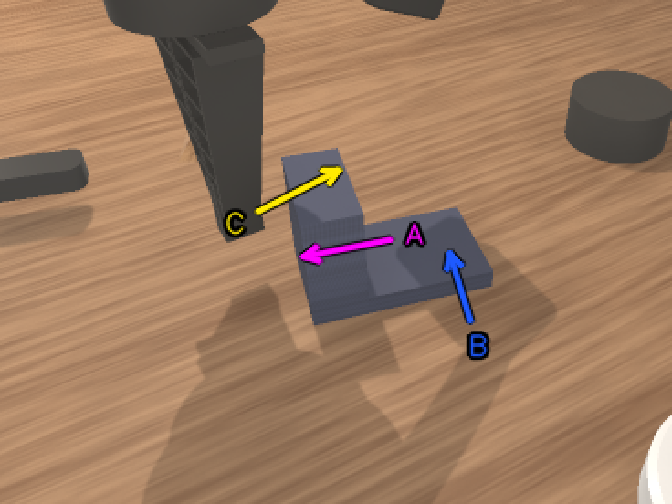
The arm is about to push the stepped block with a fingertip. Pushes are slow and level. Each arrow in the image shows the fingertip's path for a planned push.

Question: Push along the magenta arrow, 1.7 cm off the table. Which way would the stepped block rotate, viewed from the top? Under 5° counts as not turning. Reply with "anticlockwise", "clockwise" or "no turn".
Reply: anticlockwise
